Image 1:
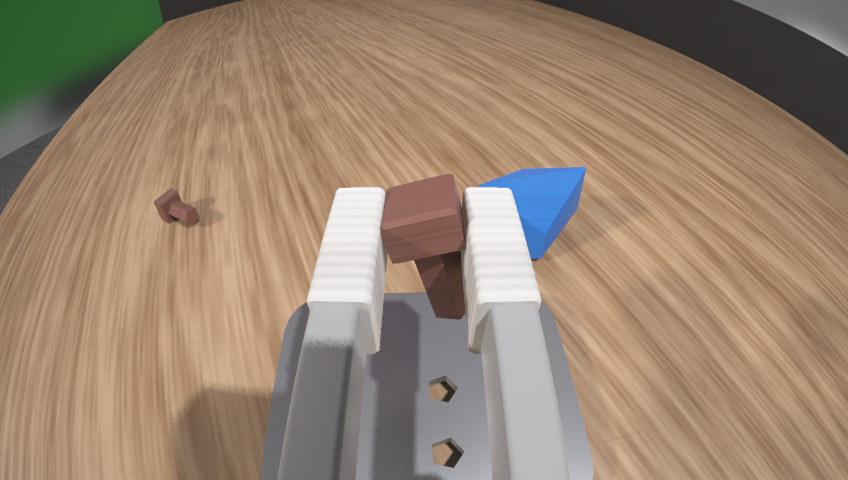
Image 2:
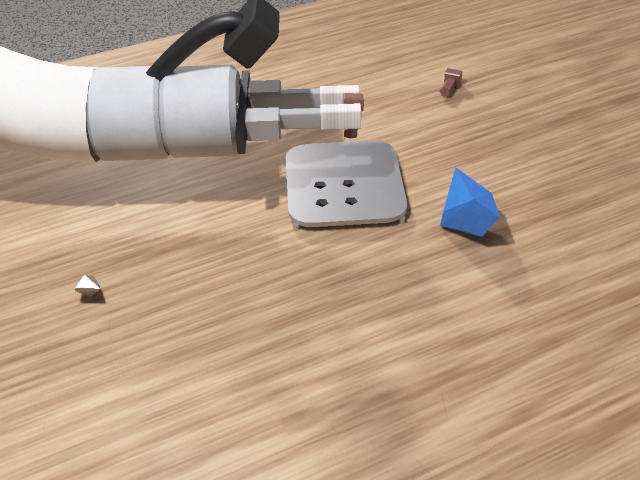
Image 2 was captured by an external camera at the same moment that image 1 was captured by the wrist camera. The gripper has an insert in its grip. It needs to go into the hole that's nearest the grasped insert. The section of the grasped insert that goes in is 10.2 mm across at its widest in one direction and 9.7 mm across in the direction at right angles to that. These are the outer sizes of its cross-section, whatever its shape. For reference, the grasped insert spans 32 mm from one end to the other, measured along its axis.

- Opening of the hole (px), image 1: [442, 388]
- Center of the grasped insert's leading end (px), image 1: [453, 305]
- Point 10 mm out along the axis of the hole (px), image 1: [443, 375]
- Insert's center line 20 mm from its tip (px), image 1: [432, 243]
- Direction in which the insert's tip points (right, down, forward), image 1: [0.27, 0.77, 0.58]
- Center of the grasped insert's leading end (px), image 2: [350, 136]
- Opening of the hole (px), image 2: [348, 183]
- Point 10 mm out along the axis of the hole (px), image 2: [348, 173]
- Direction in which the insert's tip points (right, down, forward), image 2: [-0.06, 0.90, 0.43]
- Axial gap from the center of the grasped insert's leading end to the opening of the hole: 45.8 mm
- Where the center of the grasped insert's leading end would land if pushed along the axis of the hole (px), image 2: [350, 184]
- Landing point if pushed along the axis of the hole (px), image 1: [445, 385]

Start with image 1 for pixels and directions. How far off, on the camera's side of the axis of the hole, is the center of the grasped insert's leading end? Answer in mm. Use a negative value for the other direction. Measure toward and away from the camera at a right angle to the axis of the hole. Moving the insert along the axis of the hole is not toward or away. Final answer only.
-1.5

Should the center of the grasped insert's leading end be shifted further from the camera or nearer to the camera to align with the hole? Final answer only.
Nearer

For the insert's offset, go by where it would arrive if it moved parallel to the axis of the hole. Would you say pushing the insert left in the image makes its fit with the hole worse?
No

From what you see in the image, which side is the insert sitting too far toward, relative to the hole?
The right

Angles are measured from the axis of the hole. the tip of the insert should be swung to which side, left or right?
left

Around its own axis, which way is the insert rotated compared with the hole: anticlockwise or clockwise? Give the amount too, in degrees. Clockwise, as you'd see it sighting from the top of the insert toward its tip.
Clockwise, 3°

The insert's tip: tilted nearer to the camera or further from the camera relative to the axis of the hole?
Nearer

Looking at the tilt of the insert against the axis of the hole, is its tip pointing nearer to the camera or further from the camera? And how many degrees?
Nearer, 4°
